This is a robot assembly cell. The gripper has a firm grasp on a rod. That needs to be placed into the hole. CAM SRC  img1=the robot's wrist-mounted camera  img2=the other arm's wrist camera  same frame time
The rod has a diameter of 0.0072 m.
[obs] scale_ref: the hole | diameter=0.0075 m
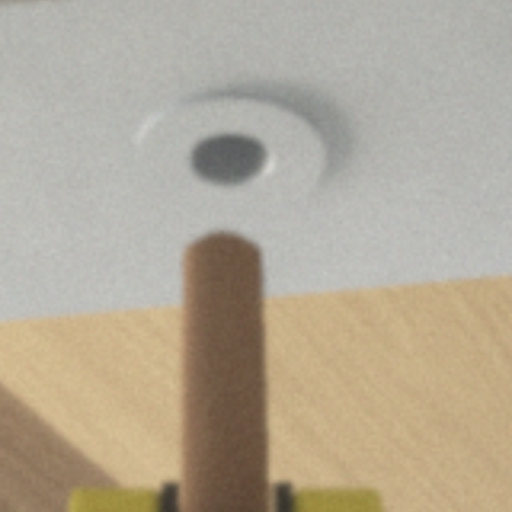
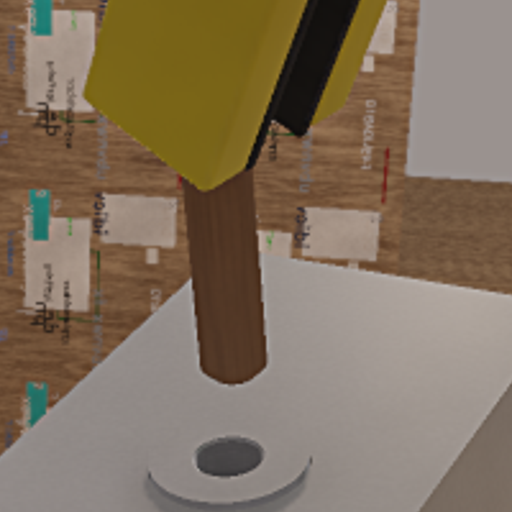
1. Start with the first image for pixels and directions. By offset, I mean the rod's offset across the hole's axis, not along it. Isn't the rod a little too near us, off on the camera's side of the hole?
Yes
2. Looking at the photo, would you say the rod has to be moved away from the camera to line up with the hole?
Yes
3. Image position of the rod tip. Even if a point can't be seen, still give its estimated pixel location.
[222, 246]
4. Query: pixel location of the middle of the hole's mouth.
[230, 161]
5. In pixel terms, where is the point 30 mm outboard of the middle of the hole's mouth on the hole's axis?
[233, 444]
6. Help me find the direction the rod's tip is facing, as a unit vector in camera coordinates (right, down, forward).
[-0.01, -0.82, 0.57]
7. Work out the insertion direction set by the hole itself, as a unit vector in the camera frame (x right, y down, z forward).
[0.00, -0.82, 0.57]
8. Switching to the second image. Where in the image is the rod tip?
[234, 373]
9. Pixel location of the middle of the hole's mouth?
[228, 456]
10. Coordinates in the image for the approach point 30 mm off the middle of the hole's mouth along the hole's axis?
[206, 209]
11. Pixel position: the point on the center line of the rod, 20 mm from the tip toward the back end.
[219, 203]
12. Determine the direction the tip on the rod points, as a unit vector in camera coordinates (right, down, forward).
[0.08, 0.82, 0.56]
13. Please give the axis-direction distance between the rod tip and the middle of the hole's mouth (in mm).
10.7 mm
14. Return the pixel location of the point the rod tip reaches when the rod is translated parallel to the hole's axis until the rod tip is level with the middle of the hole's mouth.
[241, 455]
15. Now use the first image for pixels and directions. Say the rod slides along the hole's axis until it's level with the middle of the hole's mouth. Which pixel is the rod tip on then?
[221, 153]
